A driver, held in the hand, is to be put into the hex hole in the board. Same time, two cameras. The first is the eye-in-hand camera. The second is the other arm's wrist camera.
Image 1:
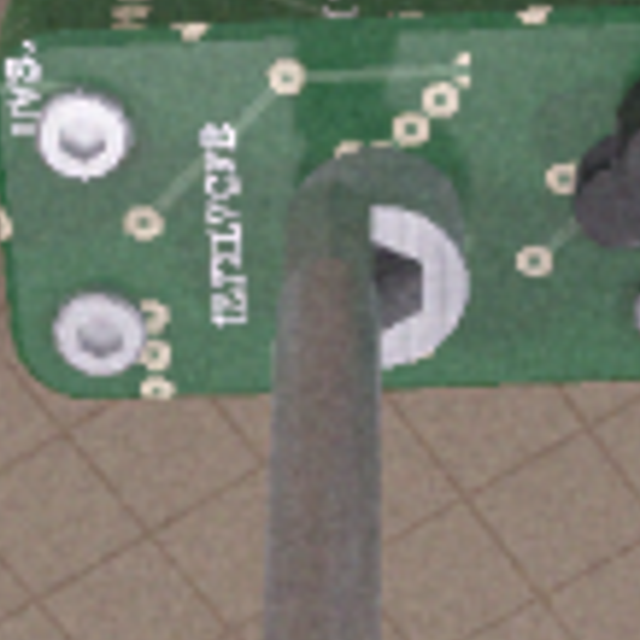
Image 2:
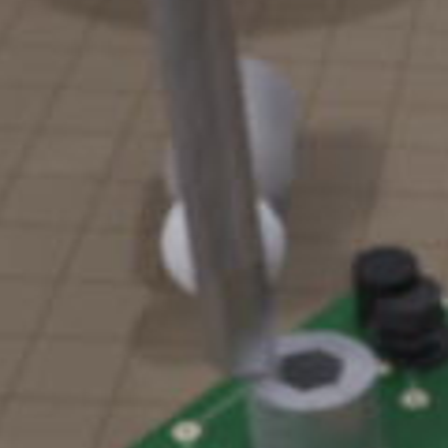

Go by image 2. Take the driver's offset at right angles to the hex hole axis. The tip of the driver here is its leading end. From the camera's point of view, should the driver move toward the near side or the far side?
Toward the near side.
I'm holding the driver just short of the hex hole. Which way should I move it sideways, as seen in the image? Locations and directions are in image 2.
Right.
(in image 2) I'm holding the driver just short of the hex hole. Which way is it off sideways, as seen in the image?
Left.
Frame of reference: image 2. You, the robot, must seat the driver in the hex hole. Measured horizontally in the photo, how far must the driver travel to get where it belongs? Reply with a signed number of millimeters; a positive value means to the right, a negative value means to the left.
+5 mm
